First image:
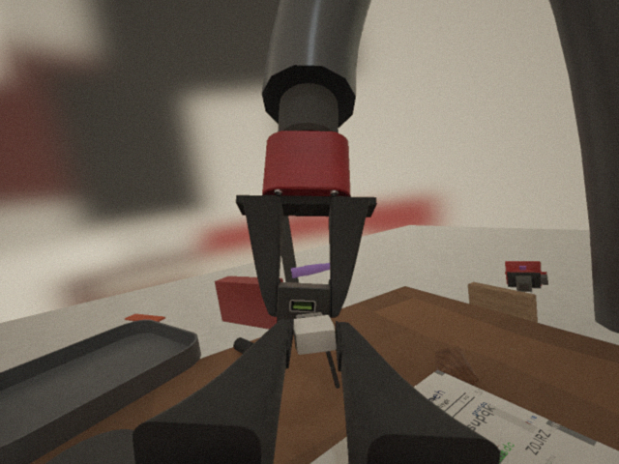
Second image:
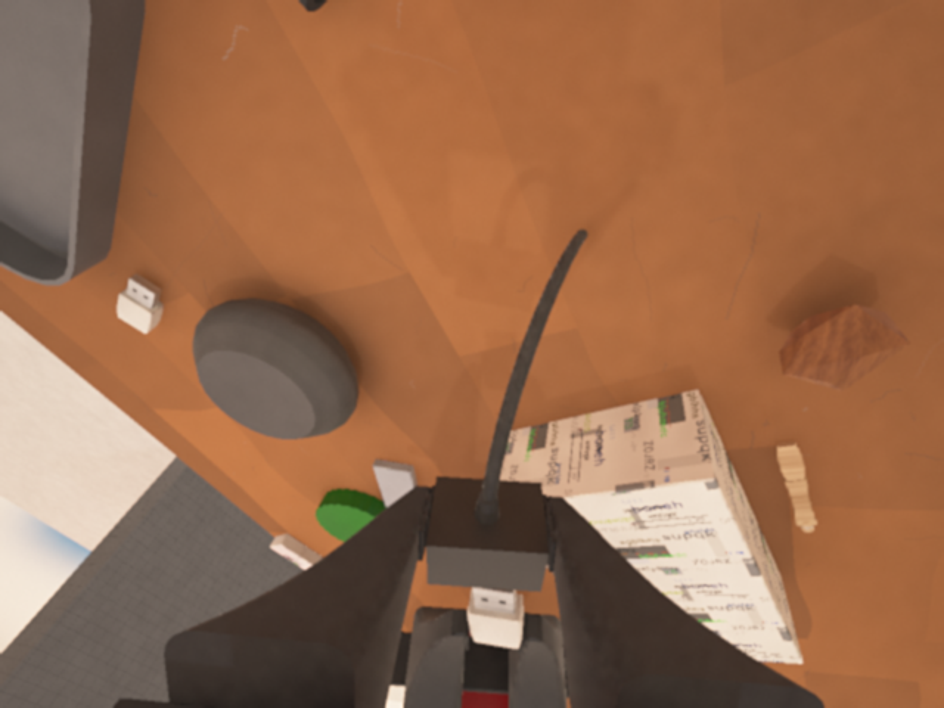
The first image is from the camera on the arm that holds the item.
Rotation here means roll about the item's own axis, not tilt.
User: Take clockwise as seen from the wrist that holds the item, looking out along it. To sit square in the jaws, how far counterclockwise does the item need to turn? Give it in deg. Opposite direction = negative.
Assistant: -8
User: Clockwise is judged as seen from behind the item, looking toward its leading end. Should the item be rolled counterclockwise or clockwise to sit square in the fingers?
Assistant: Clockwise
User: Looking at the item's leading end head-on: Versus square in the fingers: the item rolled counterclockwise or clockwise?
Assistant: Clockwise
